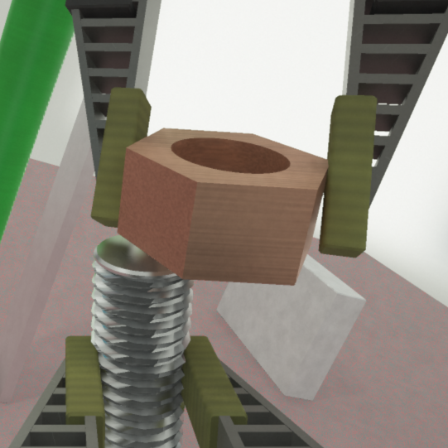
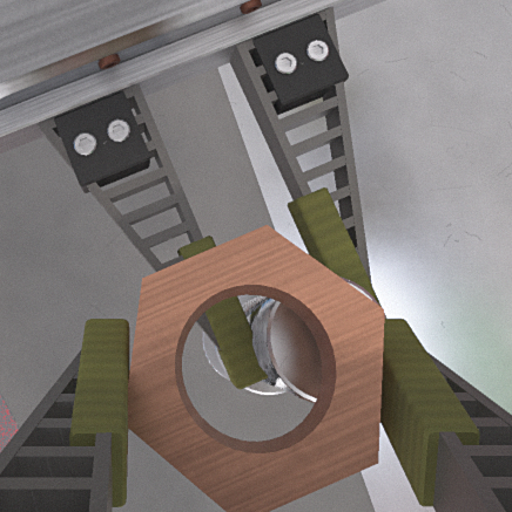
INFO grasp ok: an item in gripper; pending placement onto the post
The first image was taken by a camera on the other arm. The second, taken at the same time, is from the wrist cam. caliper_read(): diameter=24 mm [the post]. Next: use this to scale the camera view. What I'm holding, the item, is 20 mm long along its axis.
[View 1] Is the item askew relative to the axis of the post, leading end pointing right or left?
Left

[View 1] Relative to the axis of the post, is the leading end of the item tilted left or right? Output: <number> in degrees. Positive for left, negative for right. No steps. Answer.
4

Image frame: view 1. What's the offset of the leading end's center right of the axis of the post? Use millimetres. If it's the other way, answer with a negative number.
15.6

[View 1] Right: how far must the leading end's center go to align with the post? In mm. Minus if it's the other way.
-15.6

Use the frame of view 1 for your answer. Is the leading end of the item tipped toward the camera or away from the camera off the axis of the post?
Away

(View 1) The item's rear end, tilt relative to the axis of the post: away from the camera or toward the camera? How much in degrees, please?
Toward, 2°
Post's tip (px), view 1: (143, 251)
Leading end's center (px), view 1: (214, 239)
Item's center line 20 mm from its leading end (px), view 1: (228, 155)
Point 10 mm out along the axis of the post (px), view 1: (145, 210)
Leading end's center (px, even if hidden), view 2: (251, 366)
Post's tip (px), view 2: (329, 338)
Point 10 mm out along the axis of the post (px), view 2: (341, 338)
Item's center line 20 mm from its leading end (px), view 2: (254, 366)
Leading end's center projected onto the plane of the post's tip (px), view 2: (249, 365)
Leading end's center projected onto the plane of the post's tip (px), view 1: (213, 253)

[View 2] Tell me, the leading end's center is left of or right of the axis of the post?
Left
